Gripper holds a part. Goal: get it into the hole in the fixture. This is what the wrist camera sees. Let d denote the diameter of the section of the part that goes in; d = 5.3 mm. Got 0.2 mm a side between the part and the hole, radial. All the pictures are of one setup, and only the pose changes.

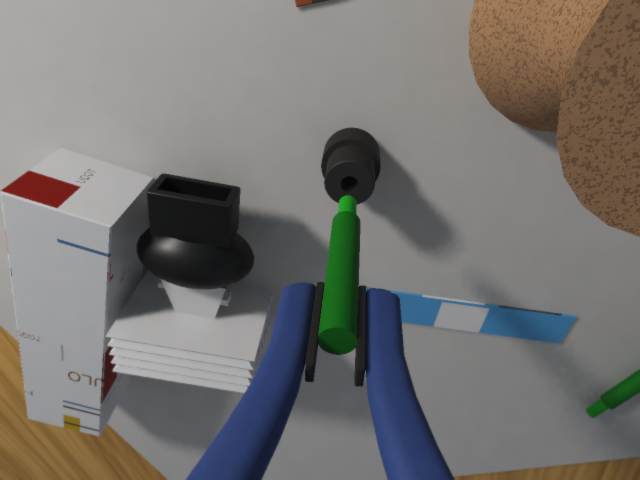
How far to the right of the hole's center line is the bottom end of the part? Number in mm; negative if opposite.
0
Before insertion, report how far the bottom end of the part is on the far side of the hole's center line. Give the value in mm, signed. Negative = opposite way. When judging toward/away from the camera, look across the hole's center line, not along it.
0
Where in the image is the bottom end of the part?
(347, 202)

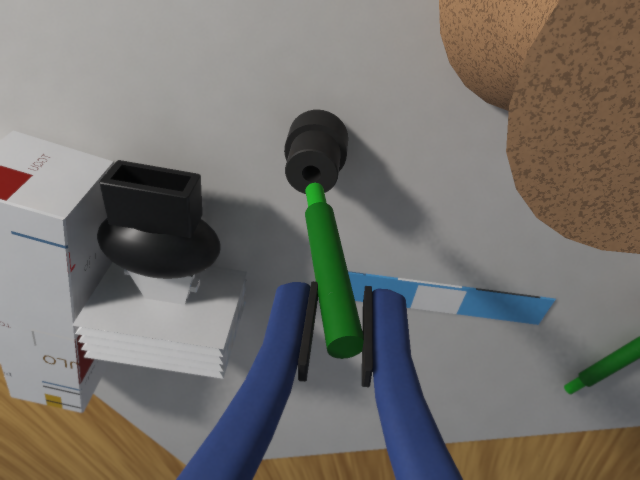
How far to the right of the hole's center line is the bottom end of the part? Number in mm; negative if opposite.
2
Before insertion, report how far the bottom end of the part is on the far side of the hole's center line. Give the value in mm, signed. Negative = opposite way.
0
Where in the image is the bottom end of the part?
(314, 189)

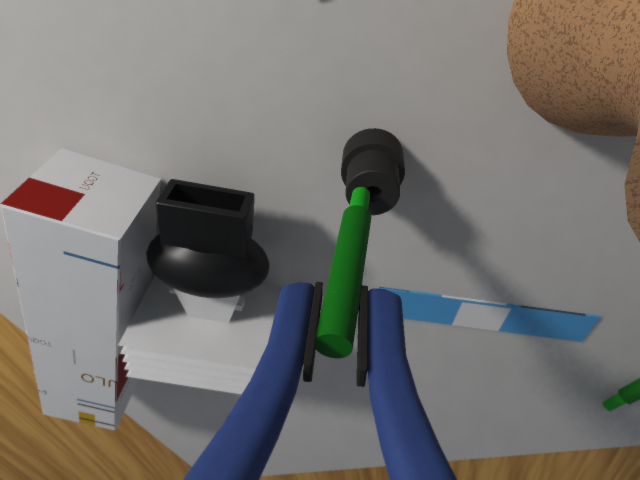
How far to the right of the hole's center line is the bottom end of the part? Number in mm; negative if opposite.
-3
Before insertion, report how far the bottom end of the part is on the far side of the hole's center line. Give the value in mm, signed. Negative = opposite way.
-1
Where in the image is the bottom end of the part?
(361, 194)

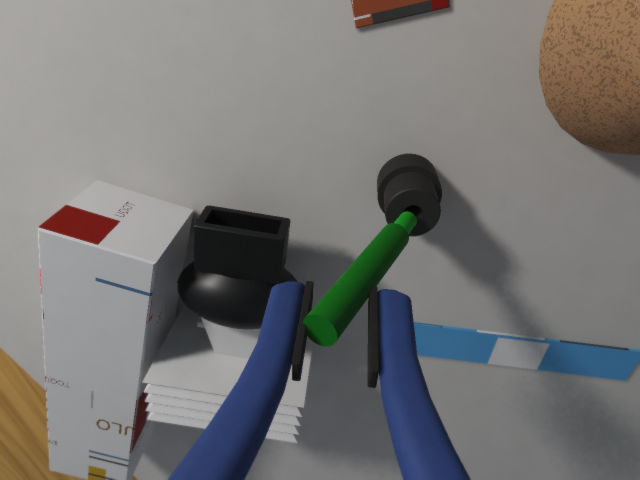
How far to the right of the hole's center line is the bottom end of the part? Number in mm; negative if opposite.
-2
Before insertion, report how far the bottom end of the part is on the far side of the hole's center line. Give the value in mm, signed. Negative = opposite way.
1
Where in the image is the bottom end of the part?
(408, 219)

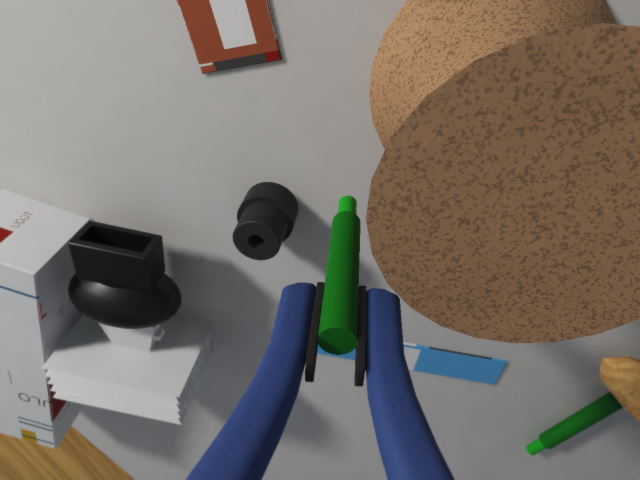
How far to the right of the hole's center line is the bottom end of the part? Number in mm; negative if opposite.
23
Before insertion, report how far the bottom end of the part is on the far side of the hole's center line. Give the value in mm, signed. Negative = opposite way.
-26
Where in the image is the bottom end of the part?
(347, 202)

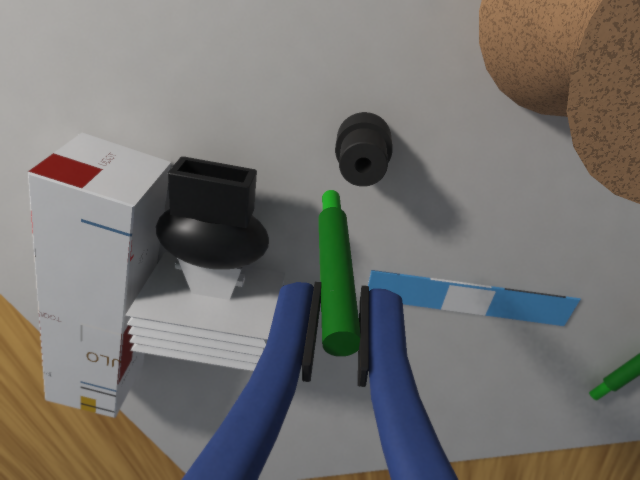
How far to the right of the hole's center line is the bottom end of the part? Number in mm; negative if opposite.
-9
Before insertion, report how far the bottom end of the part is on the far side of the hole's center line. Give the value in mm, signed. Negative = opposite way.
1
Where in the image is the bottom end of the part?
(330, 197)

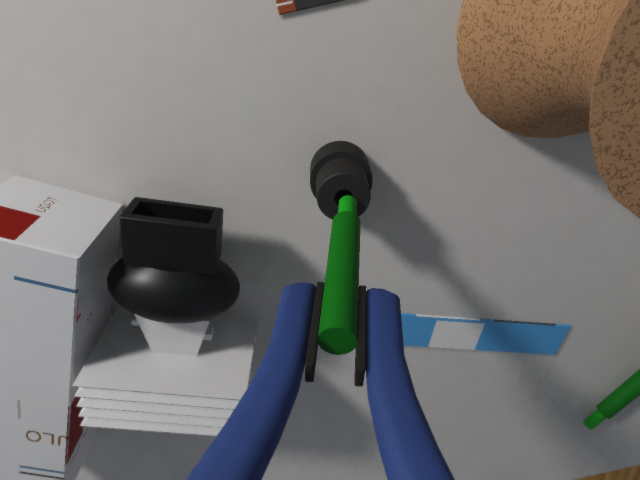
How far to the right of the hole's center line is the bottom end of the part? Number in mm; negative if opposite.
1
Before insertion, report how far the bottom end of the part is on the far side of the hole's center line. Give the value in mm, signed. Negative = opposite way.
1
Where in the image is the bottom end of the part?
(347, 202)

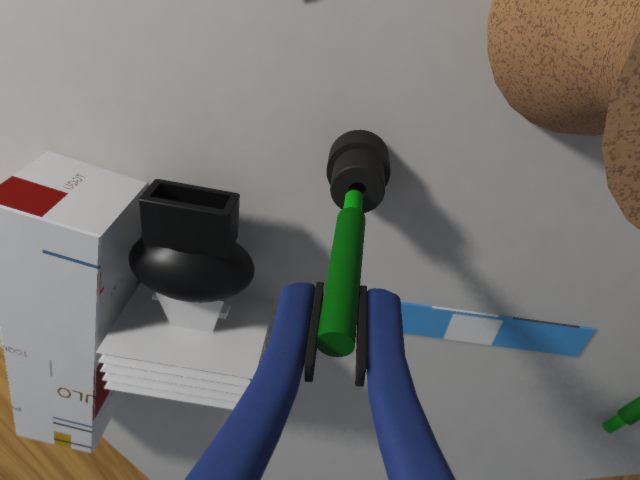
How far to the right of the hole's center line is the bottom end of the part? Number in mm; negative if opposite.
-1
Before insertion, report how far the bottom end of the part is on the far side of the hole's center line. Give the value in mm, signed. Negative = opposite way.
1
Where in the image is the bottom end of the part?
(354, 197)
